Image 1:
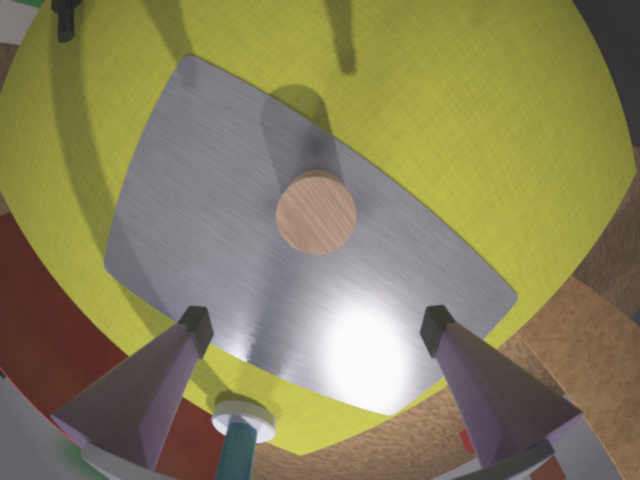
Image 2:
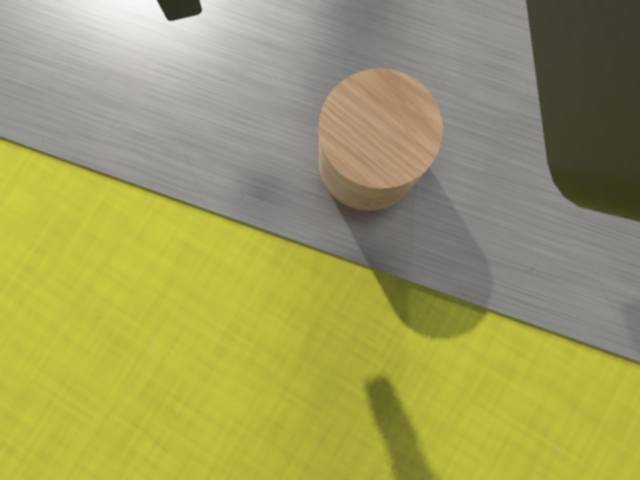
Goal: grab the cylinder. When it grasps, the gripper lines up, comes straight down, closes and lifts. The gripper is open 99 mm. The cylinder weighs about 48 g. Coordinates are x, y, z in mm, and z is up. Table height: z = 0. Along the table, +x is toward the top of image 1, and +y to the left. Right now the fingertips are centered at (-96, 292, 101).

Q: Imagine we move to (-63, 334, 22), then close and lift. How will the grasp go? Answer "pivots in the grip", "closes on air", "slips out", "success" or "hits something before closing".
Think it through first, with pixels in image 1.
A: Open fingertips: (191, 212) and (327, 210)
Their height above the table: 22 mm
Way in: a finger hits the cylinder at (345, 206).
Answer: hits something before closing

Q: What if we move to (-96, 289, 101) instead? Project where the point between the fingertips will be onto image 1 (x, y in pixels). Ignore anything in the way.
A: (324, 325)

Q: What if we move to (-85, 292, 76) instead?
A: (316, 278)

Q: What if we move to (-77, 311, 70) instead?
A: (279, 260)

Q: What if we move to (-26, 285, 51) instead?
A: (329, 157)
